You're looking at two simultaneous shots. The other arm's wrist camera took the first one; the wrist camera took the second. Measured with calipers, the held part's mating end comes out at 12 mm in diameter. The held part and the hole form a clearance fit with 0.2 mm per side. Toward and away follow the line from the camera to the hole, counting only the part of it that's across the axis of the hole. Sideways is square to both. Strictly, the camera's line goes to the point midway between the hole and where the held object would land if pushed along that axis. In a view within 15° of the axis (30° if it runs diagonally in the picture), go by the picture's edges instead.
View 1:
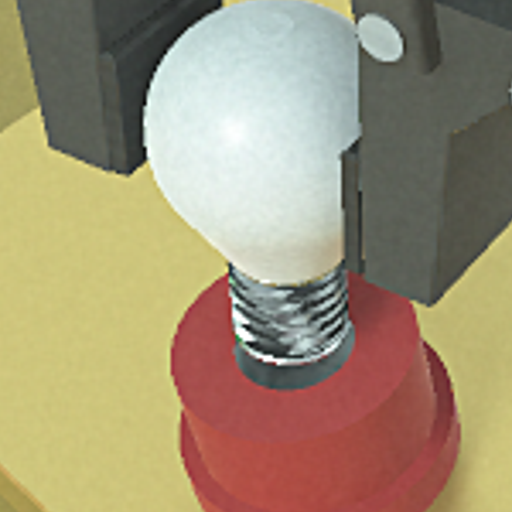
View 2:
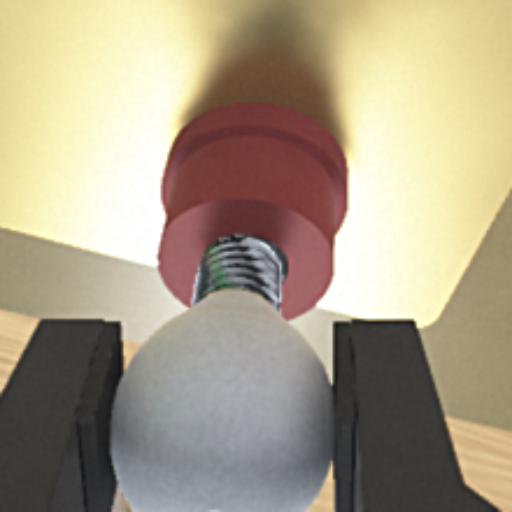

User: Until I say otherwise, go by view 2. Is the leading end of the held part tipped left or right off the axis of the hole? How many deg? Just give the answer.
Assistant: 1° left
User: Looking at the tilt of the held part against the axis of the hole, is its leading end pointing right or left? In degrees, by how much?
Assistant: 1° left
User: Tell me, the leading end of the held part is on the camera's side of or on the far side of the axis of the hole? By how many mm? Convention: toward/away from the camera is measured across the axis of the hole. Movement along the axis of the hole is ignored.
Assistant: 0.6 mm to the camera's side
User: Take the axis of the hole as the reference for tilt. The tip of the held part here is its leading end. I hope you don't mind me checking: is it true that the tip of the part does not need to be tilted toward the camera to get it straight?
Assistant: No
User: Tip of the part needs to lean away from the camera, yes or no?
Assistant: No
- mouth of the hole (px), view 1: [294, 342]
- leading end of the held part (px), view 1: [291, 329]
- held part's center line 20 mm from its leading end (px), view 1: [283, 183]
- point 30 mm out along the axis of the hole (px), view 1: [235, 149]
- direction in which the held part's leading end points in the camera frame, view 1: [-0.12, 0.73, 0.67]
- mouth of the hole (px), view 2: [245, 265]
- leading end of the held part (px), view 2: [240, 268]
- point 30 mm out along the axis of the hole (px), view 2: [218, 473]
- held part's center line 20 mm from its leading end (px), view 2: [229, 375]
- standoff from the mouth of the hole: 1.2 mm
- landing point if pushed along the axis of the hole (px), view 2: [241, 261]
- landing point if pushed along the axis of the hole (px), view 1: [293, 336]
